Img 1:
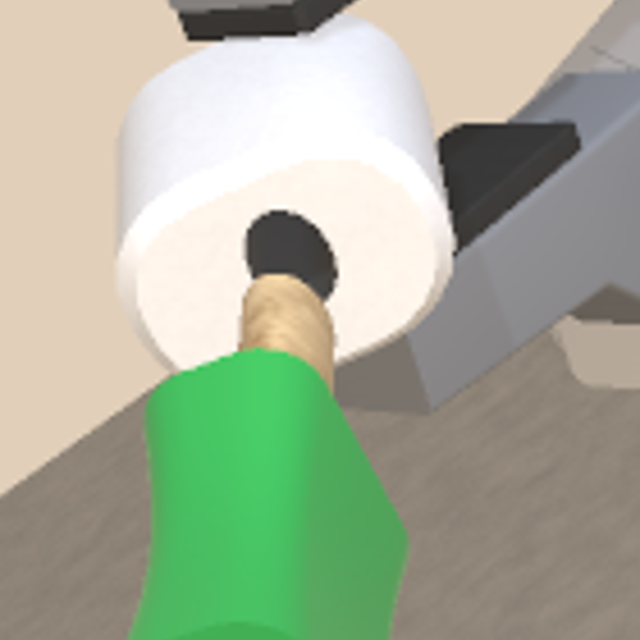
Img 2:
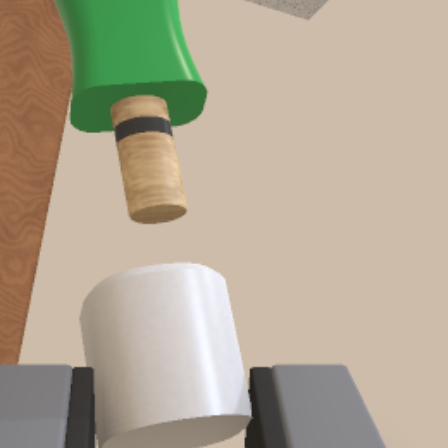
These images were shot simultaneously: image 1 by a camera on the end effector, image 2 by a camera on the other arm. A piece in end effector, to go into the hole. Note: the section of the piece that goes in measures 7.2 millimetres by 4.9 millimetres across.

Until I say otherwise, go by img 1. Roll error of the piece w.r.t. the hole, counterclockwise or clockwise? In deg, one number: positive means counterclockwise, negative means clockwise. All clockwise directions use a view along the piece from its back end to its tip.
-1
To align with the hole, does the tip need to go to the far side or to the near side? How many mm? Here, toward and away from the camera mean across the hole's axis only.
2 mm to the far side
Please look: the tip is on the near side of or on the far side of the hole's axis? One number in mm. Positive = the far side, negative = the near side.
-2
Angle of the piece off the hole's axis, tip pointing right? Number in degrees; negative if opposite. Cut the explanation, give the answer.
5
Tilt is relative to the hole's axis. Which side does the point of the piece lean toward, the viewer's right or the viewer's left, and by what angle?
The viewer's right, 5°
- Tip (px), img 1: [288, 321]
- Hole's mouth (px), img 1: [290, 261]
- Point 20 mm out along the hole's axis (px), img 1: [308, 452]
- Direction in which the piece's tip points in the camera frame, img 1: [0.08, -0.66, 0.75]
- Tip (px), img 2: [158, 214]
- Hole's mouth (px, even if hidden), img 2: [157, 289]
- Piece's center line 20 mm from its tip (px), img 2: [133, 78]
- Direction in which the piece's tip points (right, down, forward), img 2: [0.16, 0.89, -0.42]
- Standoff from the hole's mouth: 9 mm
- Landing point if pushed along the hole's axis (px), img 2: [172, 287]
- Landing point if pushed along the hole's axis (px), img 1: [281, 237]
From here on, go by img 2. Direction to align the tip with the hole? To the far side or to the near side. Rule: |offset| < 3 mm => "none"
none
